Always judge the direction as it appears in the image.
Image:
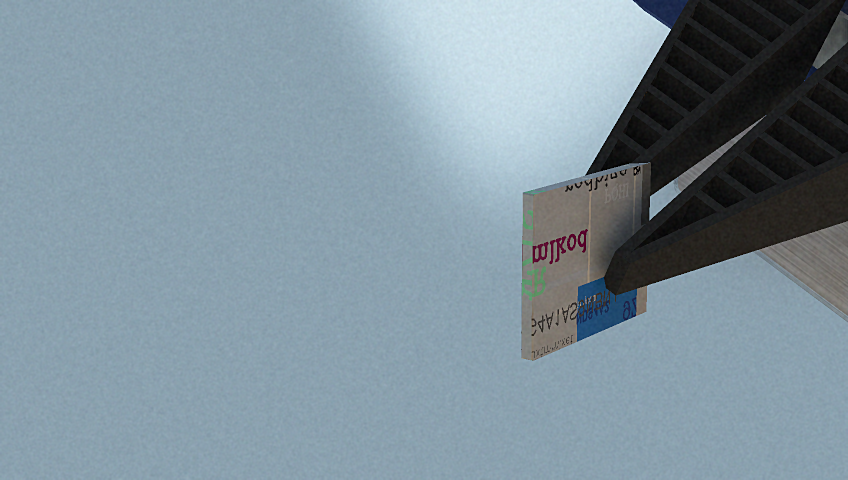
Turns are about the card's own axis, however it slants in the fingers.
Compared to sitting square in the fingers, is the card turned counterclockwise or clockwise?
counterclockwise
